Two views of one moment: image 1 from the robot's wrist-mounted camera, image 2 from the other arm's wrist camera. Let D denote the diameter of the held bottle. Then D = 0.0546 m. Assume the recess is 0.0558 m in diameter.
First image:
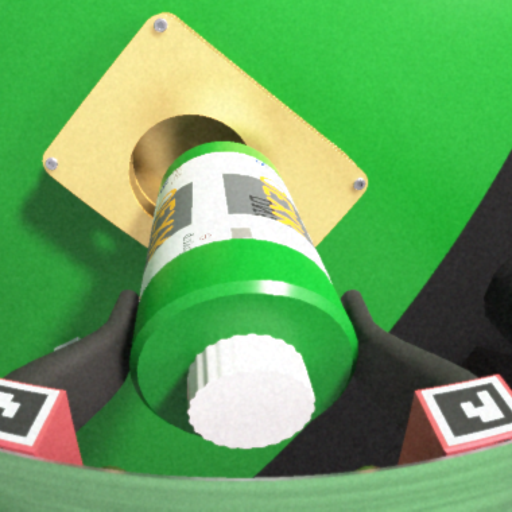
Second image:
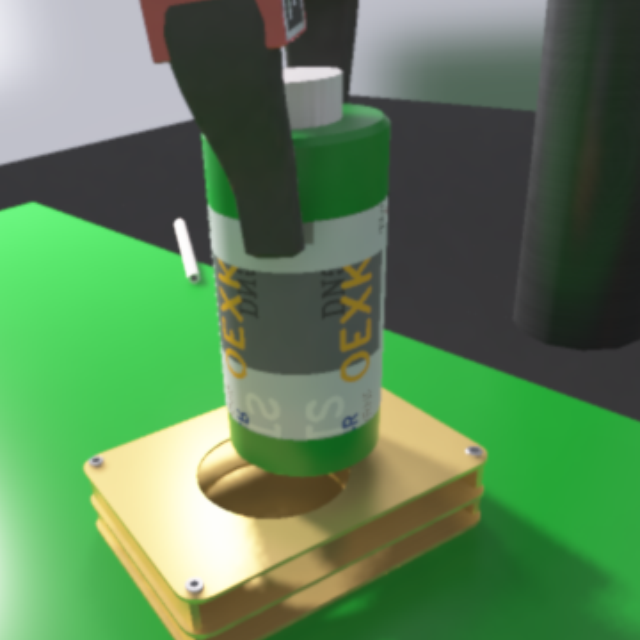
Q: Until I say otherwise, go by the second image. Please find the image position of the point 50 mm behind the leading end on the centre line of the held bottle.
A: [300, 310]
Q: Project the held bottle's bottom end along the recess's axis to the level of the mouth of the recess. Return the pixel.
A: [304, 452]
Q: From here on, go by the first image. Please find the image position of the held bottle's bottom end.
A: [221, 199]
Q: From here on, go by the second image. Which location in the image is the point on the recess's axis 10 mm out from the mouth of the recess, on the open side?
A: [270, 446]
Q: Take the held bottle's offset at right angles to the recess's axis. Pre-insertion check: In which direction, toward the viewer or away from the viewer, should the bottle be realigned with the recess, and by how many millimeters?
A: Toward the viewer, 10 mm
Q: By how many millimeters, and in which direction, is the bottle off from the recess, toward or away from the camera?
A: 10 mm away from the camera
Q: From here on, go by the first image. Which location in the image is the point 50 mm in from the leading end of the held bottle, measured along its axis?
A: [229, 256]
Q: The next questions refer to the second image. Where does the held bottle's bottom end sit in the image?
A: [304, 435]
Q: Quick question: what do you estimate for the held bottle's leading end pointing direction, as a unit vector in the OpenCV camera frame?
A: [0.08, 0.85, 0.52]
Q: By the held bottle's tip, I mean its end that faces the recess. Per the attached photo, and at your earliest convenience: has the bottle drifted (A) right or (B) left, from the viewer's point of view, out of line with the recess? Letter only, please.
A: A
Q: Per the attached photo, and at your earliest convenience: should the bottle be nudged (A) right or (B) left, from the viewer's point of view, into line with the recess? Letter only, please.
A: B
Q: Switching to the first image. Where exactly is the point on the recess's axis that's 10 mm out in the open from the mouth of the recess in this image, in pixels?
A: [191, 183]
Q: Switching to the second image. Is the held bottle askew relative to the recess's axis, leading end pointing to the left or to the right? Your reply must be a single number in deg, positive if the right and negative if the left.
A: -0.4
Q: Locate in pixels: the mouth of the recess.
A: [272, 469]
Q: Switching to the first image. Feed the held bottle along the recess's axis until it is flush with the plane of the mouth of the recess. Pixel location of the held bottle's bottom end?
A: [220, 193]
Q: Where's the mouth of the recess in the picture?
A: [191, 175]
